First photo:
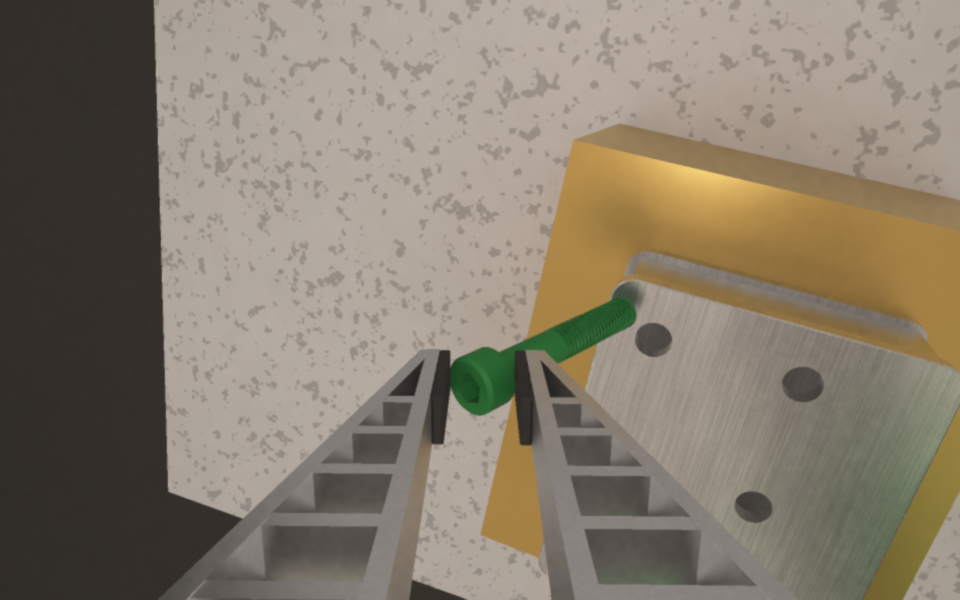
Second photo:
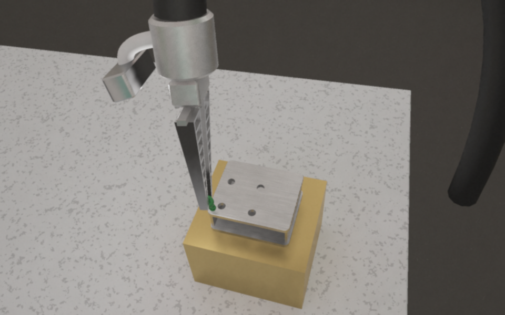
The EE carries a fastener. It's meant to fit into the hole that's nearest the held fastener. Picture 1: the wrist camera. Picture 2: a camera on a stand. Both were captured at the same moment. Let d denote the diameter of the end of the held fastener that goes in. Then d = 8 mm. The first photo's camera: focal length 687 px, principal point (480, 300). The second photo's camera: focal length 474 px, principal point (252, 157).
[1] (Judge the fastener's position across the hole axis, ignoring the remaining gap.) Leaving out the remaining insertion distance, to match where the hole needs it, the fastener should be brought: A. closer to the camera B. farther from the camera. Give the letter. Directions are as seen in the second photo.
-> B
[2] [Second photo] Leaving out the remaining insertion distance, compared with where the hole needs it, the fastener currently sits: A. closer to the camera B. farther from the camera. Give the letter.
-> A
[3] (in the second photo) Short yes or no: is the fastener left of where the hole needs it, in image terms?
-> Yes
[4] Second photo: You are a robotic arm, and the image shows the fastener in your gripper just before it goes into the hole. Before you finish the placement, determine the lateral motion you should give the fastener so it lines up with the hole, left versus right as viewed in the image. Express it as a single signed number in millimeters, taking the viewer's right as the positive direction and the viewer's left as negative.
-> +10 mm
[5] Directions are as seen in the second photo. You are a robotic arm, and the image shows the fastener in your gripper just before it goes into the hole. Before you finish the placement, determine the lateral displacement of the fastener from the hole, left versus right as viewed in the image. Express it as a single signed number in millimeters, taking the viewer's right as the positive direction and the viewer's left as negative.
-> -10 mm
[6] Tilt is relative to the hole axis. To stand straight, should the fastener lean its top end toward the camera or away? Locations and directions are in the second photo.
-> away
